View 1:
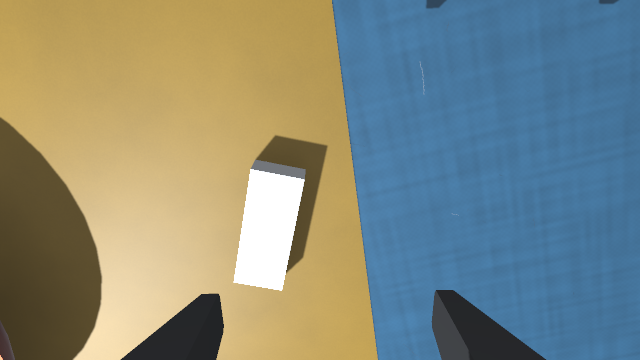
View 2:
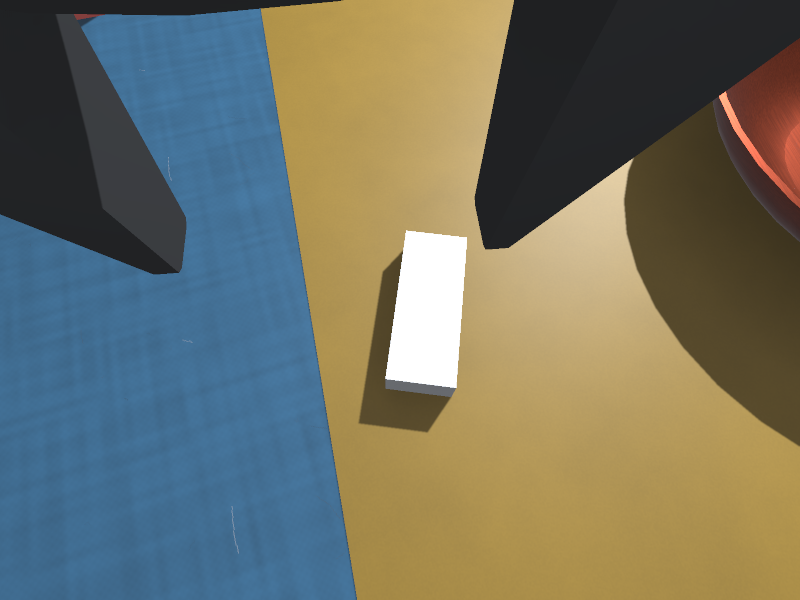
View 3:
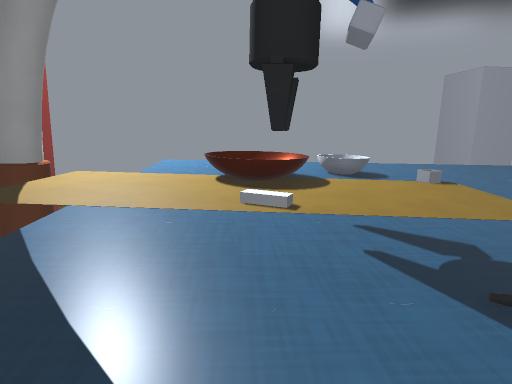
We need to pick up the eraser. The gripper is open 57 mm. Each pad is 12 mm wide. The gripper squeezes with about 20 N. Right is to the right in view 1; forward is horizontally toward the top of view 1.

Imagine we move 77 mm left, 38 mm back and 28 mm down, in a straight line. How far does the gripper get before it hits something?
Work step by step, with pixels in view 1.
Path of the gripper's tip: [327, 308] to [116, 342]
Height above the table: 86 mm to 58 mm
Nothing is in the way.
Answer: All the way
